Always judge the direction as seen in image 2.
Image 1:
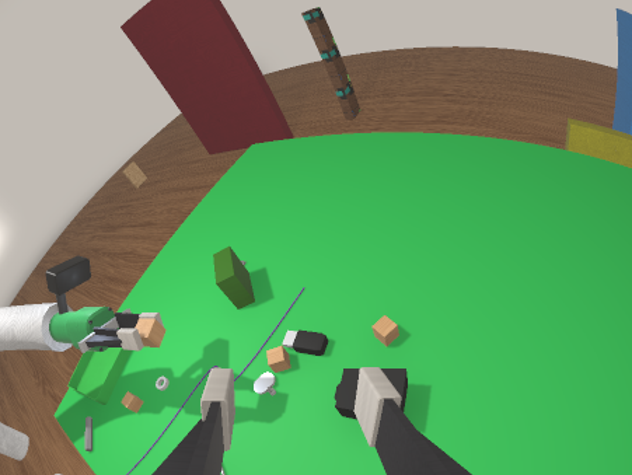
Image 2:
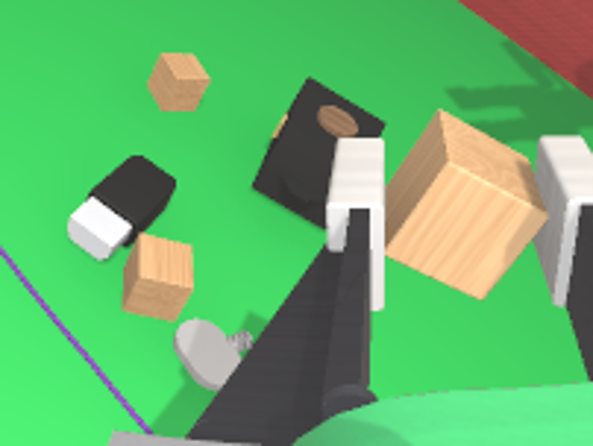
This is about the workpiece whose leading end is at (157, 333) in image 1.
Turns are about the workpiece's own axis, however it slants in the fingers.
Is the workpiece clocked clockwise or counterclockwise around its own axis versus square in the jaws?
Clockwise

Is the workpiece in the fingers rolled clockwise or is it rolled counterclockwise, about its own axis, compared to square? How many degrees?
Clockwise, 31 degrees
